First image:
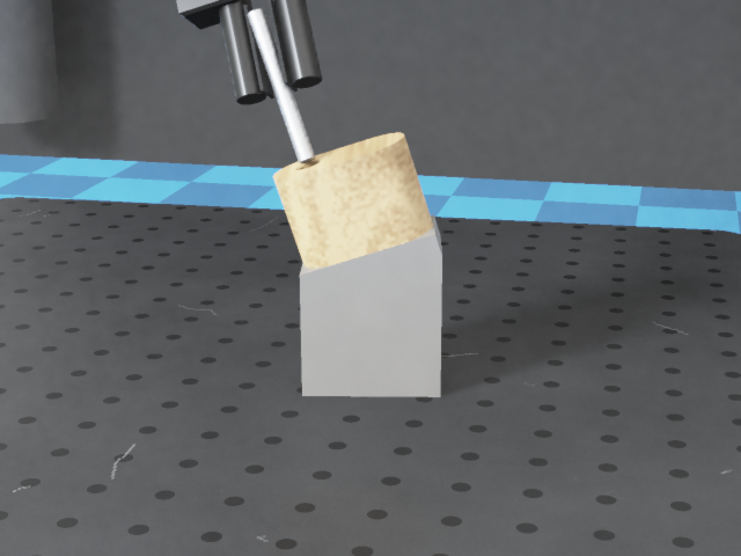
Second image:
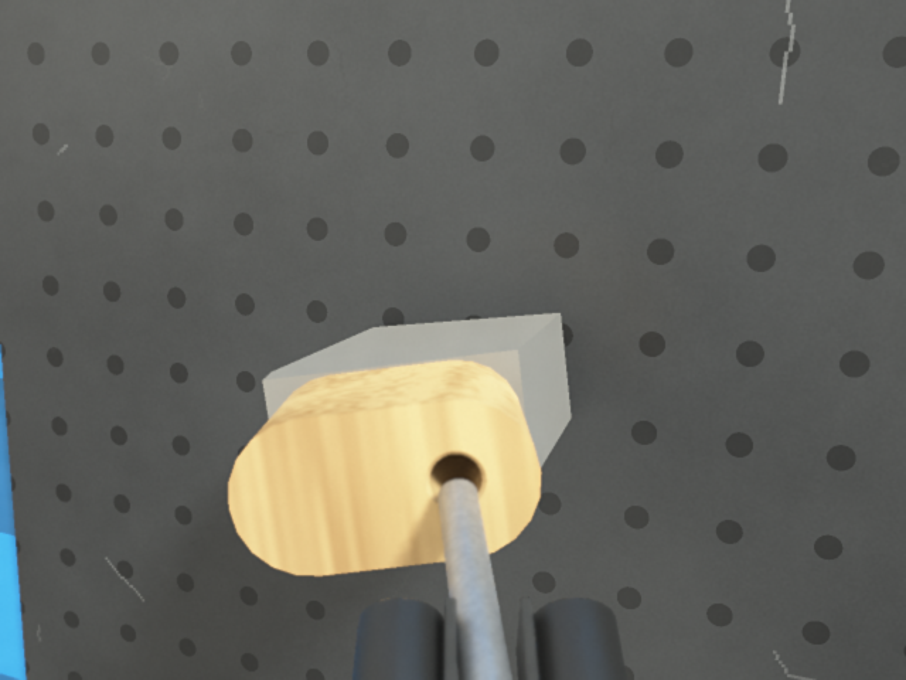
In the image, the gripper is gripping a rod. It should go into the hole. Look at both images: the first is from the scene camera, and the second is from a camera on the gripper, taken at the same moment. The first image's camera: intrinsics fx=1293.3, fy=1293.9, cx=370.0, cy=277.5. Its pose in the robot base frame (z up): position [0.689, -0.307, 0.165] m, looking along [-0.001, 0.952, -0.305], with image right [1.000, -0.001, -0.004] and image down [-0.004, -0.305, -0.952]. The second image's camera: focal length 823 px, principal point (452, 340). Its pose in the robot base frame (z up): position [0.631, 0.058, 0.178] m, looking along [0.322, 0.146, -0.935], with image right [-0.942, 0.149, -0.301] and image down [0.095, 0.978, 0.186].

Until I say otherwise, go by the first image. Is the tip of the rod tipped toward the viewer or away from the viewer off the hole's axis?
Toward
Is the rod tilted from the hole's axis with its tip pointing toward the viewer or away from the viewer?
Toward
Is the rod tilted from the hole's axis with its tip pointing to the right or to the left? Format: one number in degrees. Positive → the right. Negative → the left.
0
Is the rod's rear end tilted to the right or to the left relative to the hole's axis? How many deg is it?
0°
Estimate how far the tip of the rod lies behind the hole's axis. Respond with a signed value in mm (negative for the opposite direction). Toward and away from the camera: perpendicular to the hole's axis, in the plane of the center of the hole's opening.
2
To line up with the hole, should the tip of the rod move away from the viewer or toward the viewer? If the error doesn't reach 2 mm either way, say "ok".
ok
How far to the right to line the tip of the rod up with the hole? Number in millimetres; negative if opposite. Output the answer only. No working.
0
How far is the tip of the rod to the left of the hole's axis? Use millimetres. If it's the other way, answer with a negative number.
0
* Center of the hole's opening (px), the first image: (308, 165)
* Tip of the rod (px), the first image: (307, 161)
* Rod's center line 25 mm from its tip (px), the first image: (281, 87)
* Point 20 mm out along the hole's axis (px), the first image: (287, 105)
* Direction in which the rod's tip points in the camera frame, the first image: [0.33, 0.94, -0.03]
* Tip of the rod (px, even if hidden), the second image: (457, 493)
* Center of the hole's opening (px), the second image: (455, 480)
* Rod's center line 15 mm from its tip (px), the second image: (468, 568)
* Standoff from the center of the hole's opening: 1 mm
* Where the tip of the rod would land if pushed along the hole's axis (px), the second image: (457, 491)
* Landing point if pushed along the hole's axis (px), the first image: (308, 163)
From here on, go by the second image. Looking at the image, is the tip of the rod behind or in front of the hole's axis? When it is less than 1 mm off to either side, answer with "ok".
Behind
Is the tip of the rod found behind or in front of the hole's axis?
Behind
